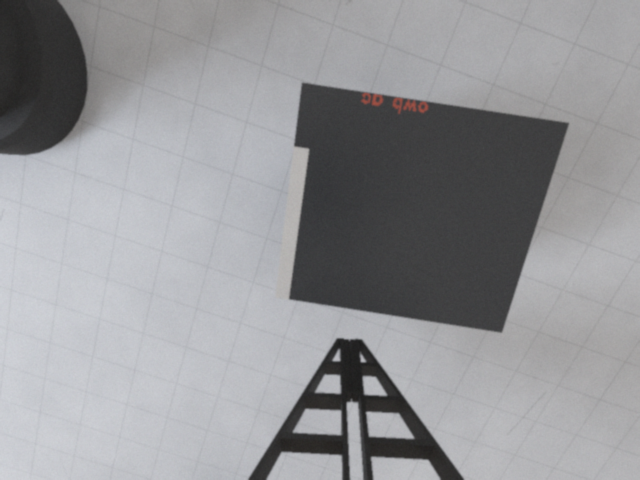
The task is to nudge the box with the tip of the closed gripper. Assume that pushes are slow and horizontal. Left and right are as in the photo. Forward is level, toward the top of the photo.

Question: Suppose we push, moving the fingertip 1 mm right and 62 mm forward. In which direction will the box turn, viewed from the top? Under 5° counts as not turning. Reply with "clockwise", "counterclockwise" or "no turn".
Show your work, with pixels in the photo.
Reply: The push goes from [349, 342] to [353, 204].
In the photo, it goes mostly up.
The center of mass is at [381, 204].
The push's line passes left of the center of mass.
Pushing up, left of the center of mass, turns it clockwise.
Answer: clockwise
